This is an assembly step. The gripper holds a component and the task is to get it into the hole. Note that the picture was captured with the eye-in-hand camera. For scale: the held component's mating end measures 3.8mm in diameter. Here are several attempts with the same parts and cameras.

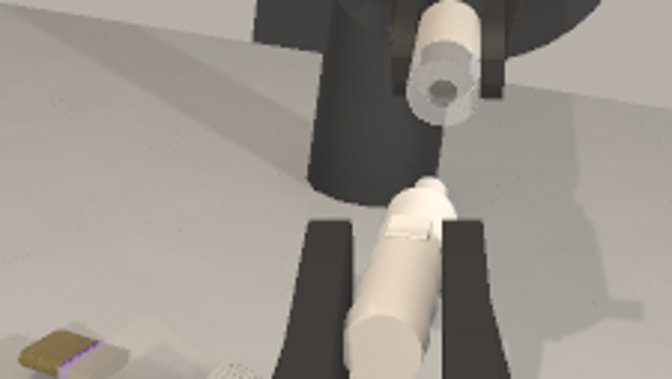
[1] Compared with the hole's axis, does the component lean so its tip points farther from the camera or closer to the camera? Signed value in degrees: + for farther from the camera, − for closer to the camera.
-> +4
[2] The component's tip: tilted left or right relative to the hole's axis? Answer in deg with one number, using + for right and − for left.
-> +5
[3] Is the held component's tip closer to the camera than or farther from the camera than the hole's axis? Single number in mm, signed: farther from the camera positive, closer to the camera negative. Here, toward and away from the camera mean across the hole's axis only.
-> -1
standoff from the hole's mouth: 30 mm

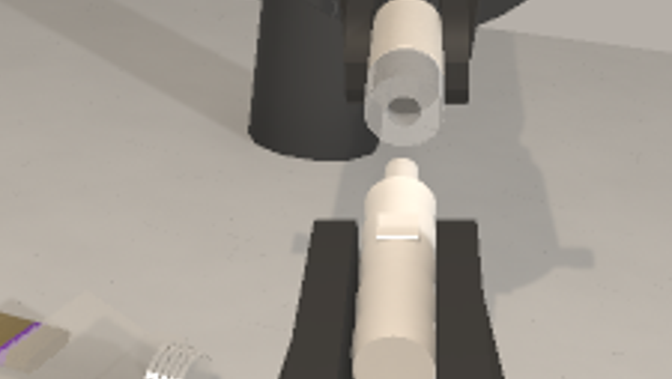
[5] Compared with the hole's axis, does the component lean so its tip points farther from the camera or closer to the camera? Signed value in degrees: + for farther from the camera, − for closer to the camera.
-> 0
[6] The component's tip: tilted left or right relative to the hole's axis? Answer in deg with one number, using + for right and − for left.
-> 0
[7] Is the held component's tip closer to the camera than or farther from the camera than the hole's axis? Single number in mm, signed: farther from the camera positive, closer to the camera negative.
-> 0
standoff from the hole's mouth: 14 mm

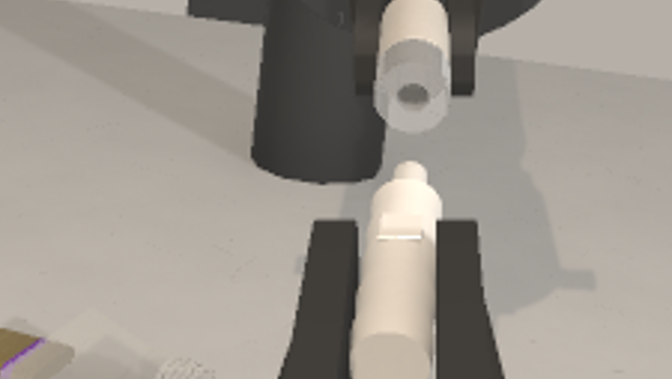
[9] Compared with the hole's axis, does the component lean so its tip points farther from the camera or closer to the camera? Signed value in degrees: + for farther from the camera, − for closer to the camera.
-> 0
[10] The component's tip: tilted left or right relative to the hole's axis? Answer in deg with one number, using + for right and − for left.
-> +2
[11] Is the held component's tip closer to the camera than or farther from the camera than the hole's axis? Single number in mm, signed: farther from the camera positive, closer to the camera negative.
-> 0
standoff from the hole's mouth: 19 mm

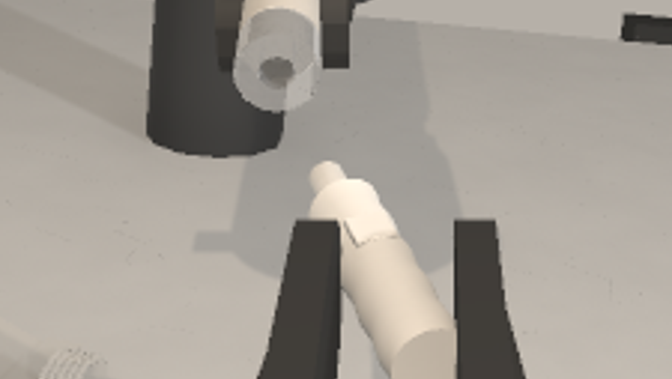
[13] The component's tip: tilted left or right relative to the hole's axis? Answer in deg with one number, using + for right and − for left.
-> -16
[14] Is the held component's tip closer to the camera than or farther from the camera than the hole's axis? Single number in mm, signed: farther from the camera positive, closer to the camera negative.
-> +8
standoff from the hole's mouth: 10 mm
